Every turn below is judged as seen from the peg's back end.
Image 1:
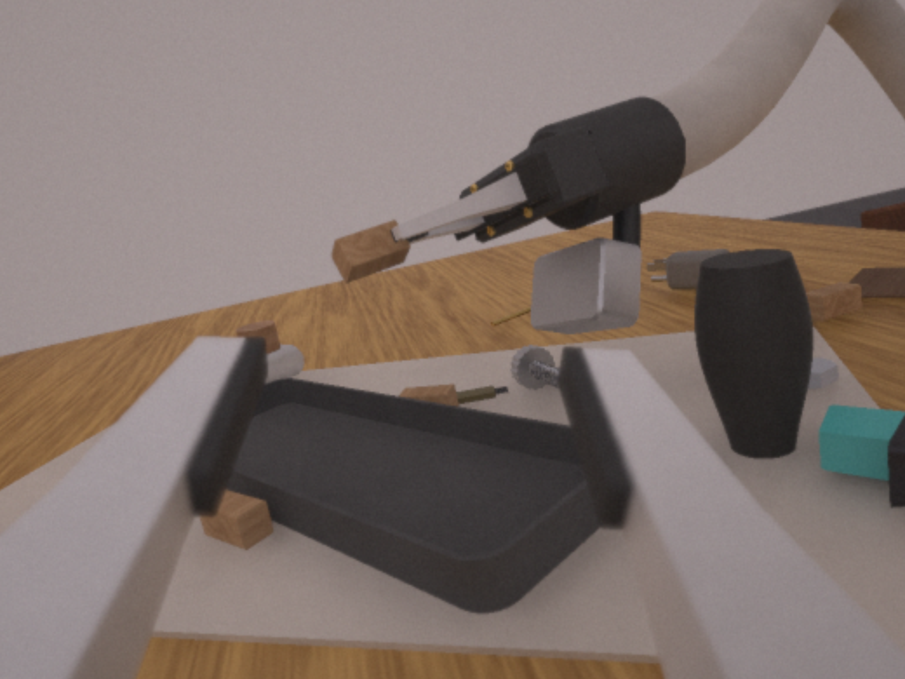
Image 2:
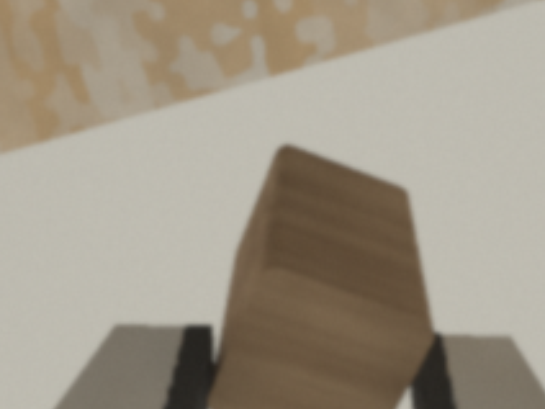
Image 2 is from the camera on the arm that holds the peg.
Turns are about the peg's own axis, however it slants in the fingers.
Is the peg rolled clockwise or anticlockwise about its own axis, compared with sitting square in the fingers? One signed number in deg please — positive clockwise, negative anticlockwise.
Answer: 20
